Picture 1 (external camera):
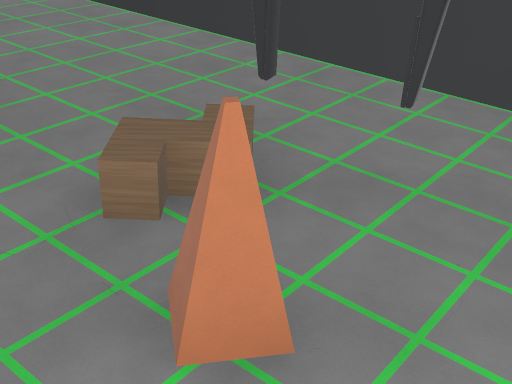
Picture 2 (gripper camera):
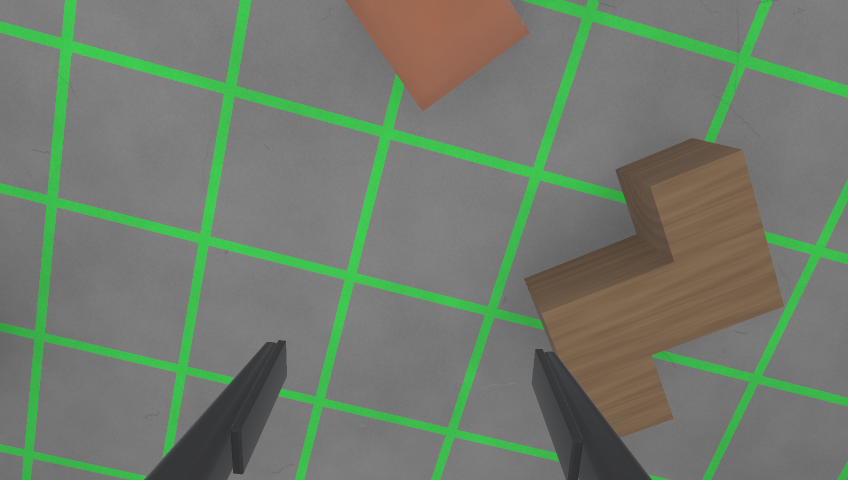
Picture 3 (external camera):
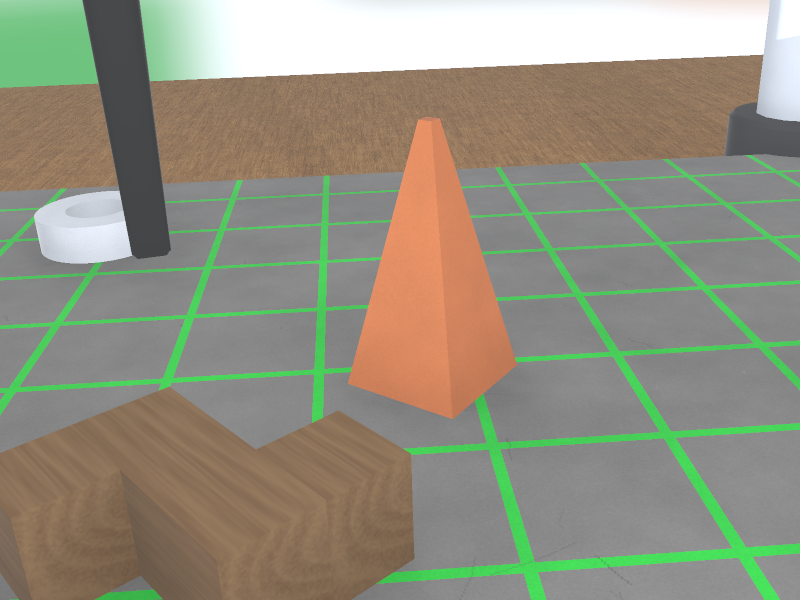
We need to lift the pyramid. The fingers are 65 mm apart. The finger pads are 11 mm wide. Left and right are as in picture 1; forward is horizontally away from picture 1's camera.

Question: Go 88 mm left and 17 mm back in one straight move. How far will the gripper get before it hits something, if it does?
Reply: All the way
